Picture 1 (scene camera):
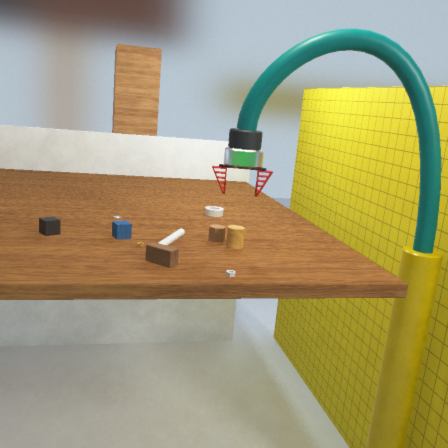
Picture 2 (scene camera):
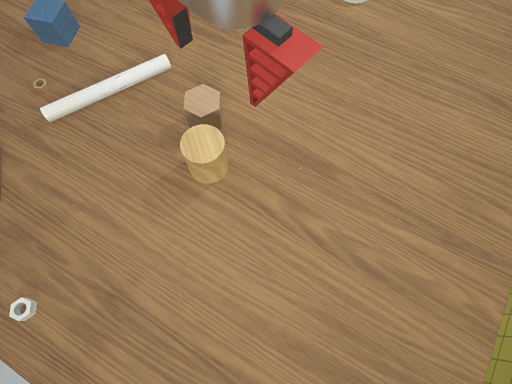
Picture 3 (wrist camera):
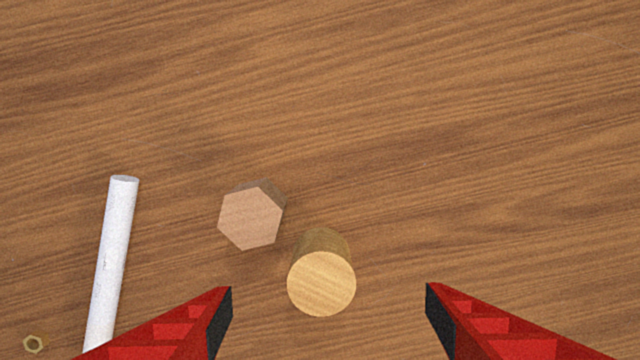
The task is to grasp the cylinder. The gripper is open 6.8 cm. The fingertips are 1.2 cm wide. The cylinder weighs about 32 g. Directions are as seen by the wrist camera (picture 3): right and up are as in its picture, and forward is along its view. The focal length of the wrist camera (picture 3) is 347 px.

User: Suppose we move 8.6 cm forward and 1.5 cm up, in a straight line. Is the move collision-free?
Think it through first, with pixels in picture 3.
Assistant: Path of the gripper's tip: (328, 299) to (325, 226)
Height above the table: 11.3 cm to 2.6 cm
After 7.9 cm, a finger hits the hexagonal block at (266, 240).
Answer: No

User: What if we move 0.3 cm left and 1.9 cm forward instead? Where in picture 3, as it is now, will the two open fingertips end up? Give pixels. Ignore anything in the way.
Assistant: (235, 283) and (402, 280)

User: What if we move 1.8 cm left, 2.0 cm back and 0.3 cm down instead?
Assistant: (154, 334) and (384, 330)
